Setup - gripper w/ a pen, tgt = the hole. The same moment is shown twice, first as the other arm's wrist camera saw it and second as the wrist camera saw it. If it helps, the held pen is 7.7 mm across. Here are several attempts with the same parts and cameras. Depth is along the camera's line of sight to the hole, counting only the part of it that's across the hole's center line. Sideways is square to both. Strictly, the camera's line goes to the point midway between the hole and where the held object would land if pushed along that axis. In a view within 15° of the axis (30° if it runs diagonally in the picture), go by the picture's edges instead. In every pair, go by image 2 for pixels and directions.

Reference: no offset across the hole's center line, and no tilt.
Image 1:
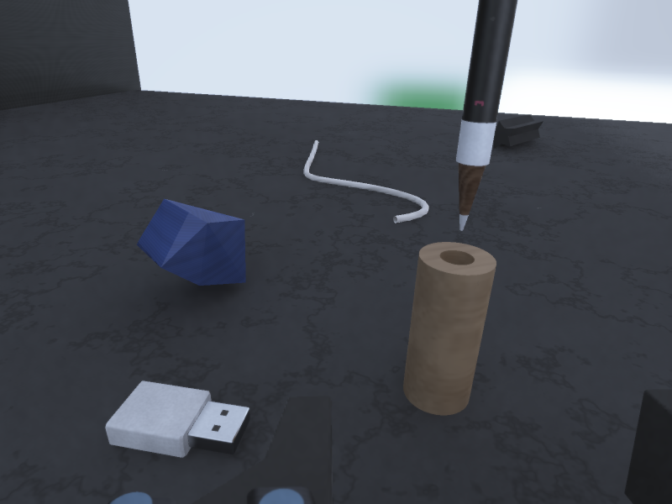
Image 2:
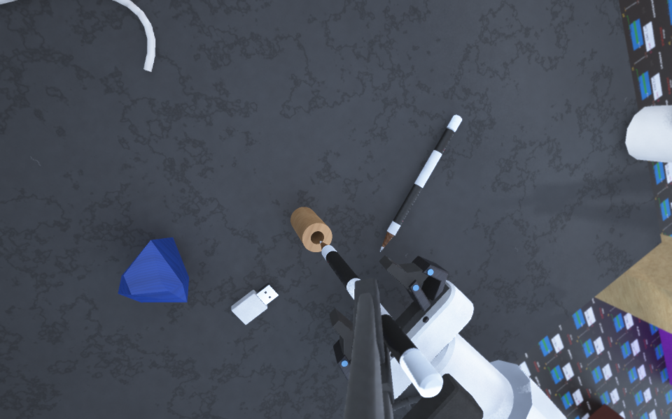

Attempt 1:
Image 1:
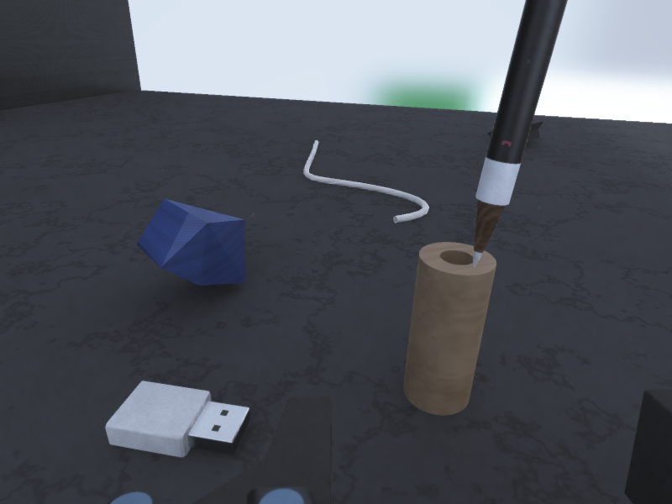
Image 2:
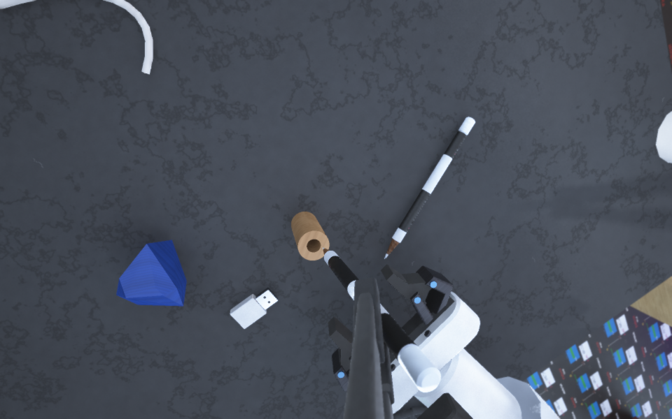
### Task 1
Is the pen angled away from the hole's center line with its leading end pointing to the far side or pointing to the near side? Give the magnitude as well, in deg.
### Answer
2.5° to the far side
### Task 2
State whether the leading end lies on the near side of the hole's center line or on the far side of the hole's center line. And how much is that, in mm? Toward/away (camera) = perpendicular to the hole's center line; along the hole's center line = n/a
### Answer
4.1 mm to the far side
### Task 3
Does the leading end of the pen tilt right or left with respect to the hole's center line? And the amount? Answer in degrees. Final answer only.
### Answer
4.4° left
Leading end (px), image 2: [323, 248]
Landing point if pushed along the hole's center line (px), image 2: [323, 247]

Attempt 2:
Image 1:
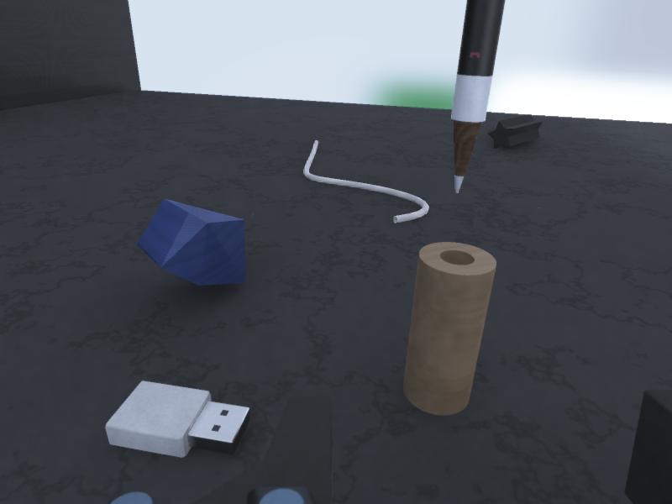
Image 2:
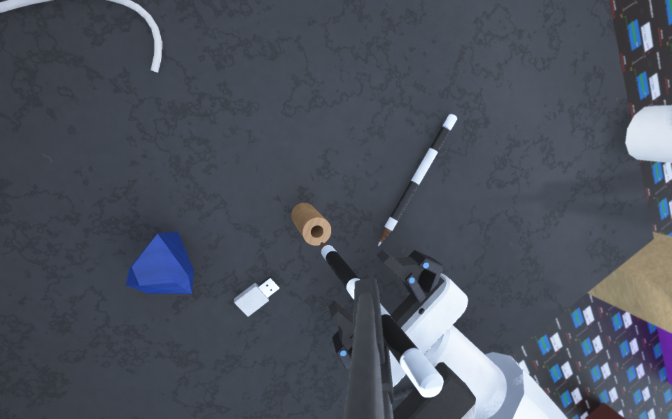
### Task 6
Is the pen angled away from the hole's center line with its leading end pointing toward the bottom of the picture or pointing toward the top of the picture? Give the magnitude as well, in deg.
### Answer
0.0°
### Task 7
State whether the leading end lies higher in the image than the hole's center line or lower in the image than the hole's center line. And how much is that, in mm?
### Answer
0.9 mm lower
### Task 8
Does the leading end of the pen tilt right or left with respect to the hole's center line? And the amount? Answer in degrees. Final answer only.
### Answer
0.2° left
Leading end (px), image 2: [320, 241]
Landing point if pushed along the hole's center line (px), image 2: [313, 233]

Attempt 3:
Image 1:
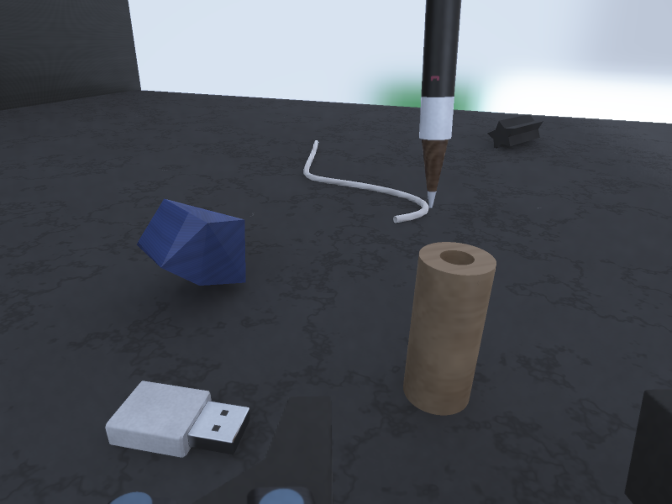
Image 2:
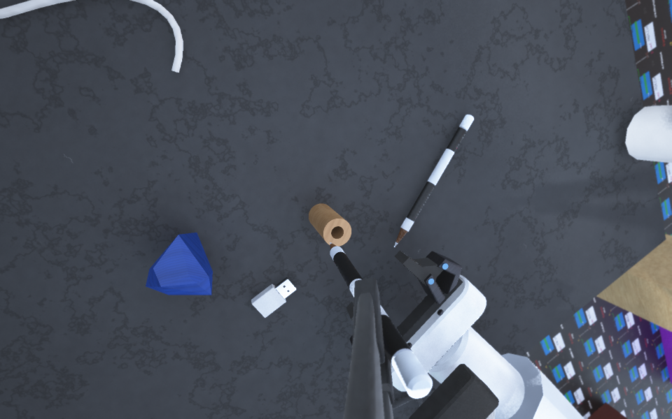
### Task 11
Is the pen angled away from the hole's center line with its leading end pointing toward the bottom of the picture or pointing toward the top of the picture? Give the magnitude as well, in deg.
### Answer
0.9° down
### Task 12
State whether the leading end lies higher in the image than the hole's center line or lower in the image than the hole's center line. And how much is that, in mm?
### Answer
2.1 mm lower
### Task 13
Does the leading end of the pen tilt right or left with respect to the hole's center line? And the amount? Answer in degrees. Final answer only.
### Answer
4.5° right
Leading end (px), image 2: [330, 242]
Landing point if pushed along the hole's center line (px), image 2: [325, 236]

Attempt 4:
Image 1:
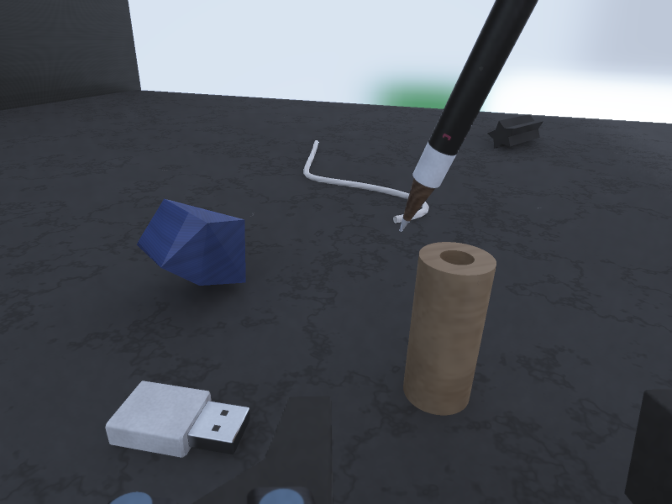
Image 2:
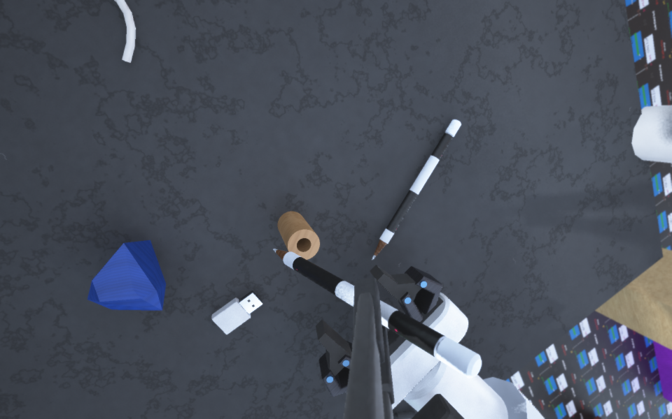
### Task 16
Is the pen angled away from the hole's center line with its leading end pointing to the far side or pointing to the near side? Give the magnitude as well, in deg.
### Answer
8.3° to the near side
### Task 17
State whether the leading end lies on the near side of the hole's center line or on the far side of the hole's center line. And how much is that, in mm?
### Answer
6.8 mm to the near side
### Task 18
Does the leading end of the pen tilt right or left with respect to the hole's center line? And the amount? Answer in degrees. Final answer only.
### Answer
19.7° left
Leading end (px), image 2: [273, 249]
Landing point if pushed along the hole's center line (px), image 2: [273, 248]
